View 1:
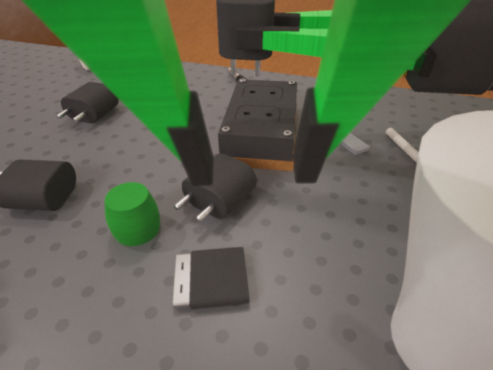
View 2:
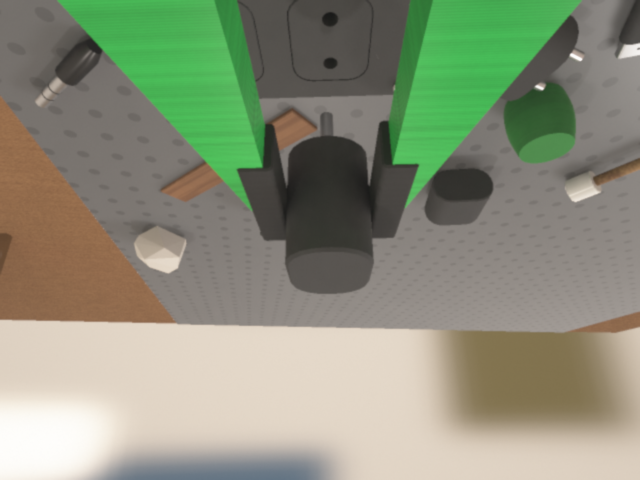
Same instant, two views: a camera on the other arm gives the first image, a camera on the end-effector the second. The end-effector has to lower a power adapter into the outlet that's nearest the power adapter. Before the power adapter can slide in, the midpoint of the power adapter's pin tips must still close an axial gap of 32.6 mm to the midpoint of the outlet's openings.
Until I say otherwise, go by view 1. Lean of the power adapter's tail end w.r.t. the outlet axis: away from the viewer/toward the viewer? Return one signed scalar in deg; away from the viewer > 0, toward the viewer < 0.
0
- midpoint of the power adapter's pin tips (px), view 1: [245, 74]
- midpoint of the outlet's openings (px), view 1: [257, 114]
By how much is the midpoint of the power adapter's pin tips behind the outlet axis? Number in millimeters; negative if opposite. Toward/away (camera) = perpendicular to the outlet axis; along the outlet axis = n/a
3.2
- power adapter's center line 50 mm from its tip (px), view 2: [329, 265]
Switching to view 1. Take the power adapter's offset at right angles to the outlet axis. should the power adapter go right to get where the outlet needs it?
yes
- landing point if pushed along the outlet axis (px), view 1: [246, 112]
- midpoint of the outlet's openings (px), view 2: [330, 42]
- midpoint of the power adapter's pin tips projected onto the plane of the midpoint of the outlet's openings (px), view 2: [325, 65]
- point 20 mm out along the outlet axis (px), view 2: [331, 84]
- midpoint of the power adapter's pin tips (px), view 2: [326, 133]
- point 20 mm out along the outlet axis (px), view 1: [258, 91]
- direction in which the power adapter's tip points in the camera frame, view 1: [0.00, 0.75, 0.66]
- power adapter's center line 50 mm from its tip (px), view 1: [245, 3]
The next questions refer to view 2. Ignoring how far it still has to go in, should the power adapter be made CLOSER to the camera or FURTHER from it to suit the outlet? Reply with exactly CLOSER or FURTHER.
CLOSER
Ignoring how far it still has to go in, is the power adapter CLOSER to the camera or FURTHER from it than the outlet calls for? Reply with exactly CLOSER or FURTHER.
FURTHER
